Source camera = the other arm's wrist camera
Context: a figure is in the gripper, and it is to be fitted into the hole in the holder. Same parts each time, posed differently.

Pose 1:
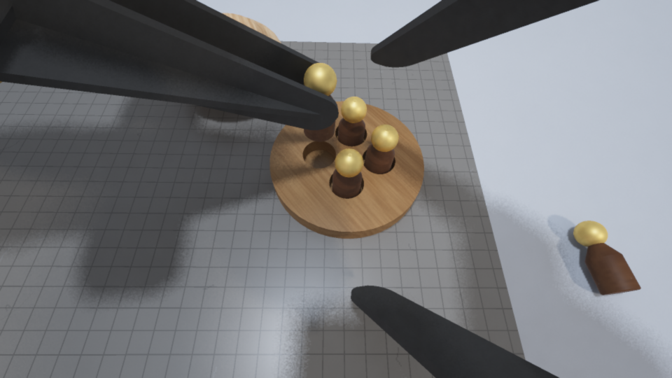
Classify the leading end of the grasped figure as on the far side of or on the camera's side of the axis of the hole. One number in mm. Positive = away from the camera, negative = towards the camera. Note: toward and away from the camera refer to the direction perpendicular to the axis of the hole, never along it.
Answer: -1.8

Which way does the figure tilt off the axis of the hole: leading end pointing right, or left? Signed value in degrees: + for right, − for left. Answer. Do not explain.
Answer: -2.3

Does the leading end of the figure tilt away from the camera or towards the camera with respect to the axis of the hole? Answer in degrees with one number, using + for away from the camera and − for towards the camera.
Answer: -6.0
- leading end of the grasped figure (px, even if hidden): (319, 130)

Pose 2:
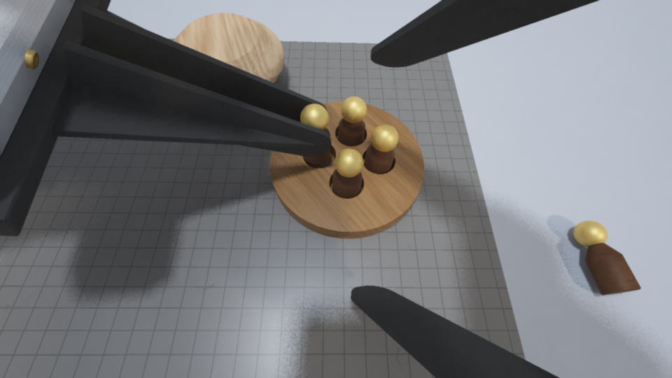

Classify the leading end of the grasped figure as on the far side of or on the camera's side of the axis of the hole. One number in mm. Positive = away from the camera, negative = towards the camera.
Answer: 0.5

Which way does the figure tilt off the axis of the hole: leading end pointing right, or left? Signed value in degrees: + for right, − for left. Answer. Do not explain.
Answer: 0.0

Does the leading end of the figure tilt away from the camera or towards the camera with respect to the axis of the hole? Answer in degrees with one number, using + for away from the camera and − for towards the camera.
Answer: 0.0
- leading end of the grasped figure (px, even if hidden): (316, 153)
